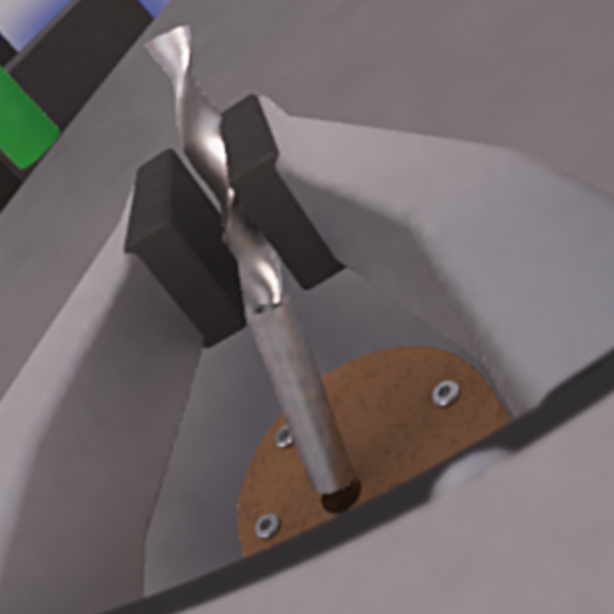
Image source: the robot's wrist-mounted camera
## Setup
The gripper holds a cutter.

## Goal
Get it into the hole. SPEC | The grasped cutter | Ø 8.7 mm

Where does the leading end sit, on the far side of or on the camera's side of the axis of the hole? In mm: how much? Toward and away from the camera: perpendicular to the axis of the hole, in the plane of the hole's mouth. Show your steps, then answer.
Leading end at (333, 482), hole at (341, 493)
Gap along the axis ≈ 2.6 mm
Pushed straight in, it lands at (340, 489)
Its miss has a component of 3.3 px away from the camera
Scale that way ≈ 3.71 px/mm
Offset = 3.3 / 3.71 = 0.9 mm
Answer: Far side, 0.9 mm
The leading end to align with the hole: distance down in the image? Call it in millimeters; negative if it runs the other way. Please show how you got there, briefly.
Leading end at (333, 482), hole at (341, 493)
Gap along the axis ≈ 2.6 mm
Pushed straight in, it lands at (340, 489)
Its miss has a component of 3.0 px up in the image
Scale that way ≈ 5.22 px/mm
Offset = 3.0 / 5.22 = 0.6 mm
Answer: +0.6
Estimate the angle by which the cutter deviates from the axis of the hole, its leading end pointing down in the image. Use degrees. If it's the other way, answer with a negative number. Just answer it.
+23
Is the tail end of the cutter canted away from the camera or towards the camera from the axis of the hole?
Away
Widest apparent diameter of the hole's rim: 47 px
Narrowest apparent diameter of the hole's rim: 33 px
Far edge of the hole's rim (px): (328, 482)
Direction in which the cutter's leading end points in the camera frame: [0.36, 0.93, 0.08]
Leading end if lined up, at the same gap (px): (334, 487)
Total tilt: 26 degrees
